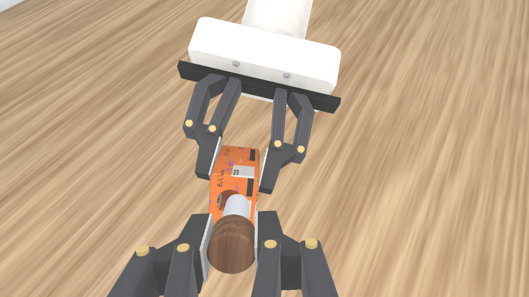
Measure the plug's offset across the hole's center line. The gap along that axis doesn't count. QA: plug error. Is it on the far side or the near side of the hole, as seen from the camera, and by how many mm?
Near side, 4.6 mm
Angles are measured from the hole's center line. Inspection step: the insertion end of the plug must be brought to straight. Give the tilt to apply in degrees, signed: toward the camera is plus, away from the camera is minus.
2°
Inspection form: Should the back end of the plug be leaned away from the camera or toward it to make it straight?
The back end should be leaned 2° away from the camera.
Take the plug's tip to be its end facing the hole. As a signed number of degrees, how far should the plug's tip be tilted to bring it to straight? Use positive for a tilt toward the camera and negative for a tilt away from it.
+2°
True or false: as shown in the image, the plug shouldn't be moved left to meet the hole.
False
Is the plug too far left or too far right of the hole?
right
